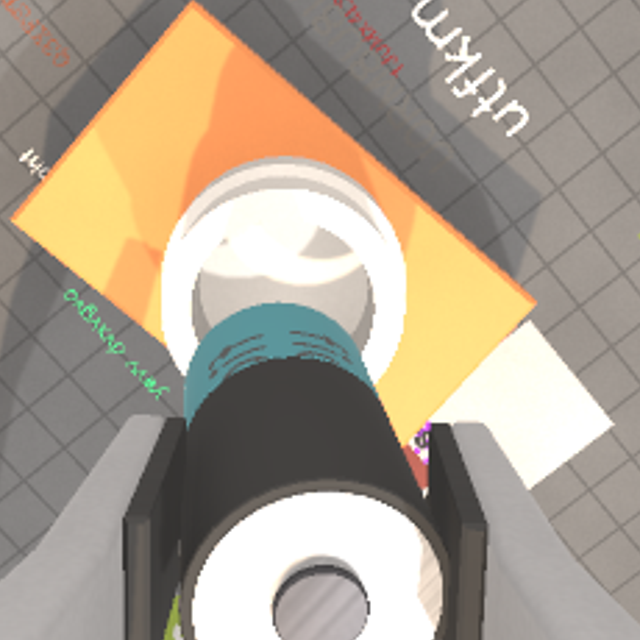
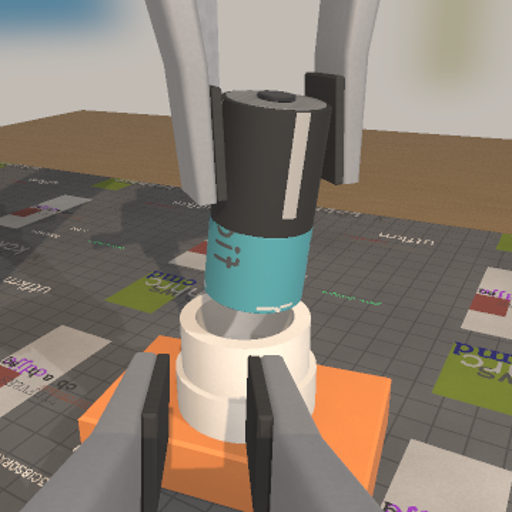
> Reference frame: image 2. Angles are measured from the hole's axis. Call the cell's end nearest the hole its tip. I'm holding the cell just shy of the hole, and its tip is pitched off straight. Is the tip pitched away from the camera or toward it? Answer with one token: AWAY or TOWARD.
AWAY

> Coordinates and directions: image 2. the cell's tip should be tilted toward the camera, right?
yes

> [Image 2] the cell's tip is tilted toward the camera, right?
no

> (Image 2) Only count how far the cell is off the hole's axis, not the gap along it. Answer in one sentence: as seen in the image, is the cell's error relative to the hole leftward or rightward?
Its error is rightward.

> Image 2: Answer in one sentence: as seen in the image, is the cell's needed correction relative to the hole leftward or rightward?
Its needed correction is leftward.

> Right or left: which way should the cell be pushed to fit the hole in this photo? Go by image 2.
It should be pushed to the left.

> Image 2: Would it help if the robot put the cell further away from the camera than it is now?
Yes

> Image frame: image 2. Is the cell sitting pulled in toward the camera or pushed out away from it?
Pulled in toward the camera, 8.2 mm.

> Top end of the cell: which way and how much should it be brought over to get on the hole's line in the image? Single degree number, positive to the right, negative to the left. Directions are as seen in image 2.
-7°
